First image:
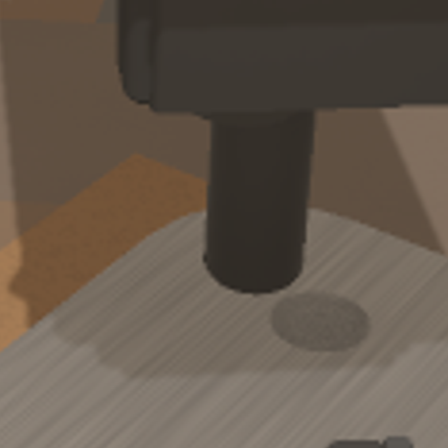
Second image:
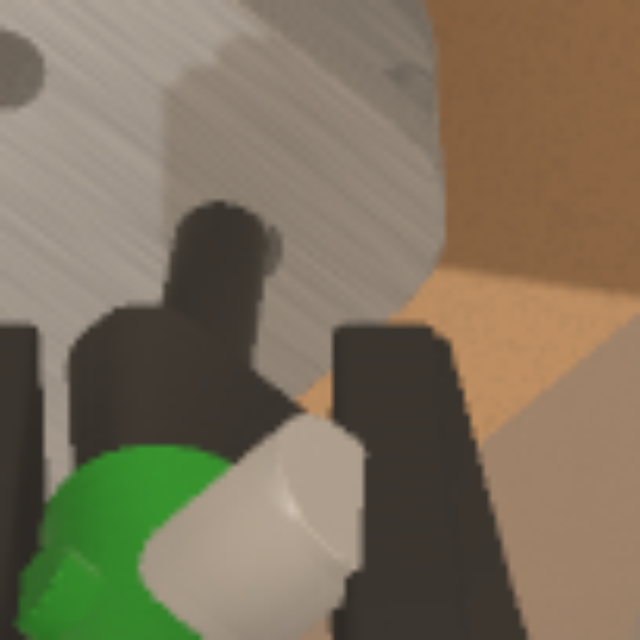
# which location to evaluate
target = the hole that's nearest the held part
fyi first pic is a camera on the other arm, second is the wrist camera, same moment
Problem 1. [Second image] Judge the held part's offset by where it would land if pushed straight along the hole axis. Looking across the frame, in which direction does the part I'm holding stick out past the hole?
To the left.
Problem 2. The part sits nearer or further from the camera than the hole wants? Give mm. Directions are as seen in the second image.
Nearer, 5.6 mm.
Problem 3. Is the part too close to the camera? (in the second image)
Yes.
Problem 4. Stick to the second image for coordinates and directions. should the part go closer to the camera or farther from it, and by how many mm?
farther from the camera, 5.6 mm
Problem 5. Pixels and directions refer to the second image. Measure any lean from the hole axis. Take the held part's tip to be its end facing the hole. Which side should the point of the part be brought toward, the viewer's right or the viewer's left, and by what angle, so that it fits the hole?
The viewer's left, 4°
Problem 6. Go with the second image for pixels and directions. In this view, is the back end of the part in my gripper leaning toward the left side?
Yes
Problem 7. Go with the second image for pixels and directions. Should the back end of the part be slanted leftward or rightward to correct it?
It should be slanted rightward.
